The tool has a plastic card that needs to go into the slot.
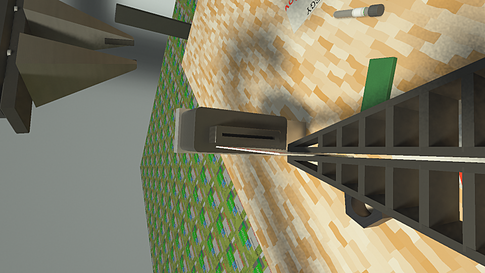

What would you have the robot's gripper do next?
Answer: Tilt the plastic card's rear end 2.5° to the far side, pivoting on its tip. Shift the plastic card 10.1 mm toward the top of the picture and 13.2 mm to the far side. Then guide it straight in.
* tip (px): x=246, y=148
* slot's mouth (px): x=250, y=136
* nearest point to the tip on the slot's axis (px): x=259, y=136
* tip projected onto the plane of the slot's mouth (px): x=237, y=147
